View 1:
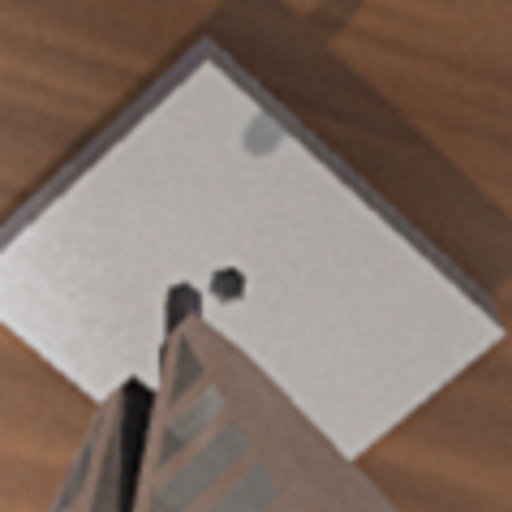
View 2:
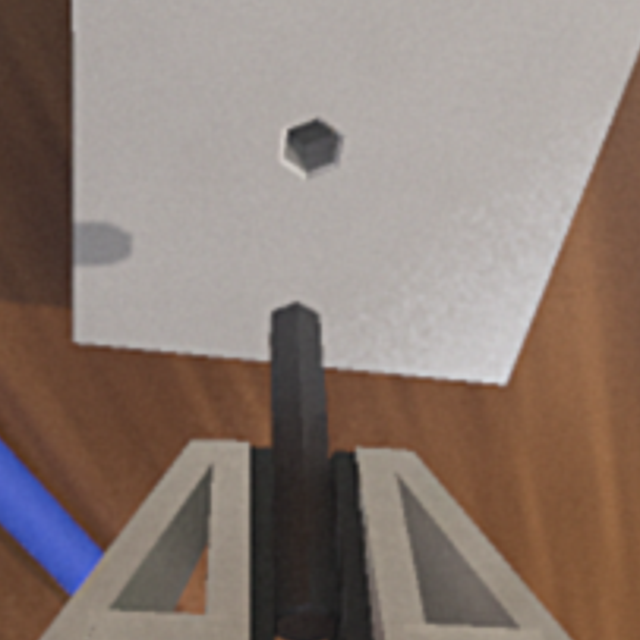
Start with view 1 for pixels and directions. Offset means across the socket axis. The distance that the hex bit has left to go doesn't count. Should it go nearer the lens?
No

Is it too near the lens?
Yes

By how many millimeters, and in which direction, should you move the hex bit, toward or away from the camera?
6.9 mm away from the camera

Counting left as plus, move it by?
-5.7 mm

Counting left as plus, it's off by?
5.7 mm

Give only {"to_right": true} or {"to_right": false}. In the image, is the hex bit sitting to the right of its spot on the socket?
{"to_right": false}
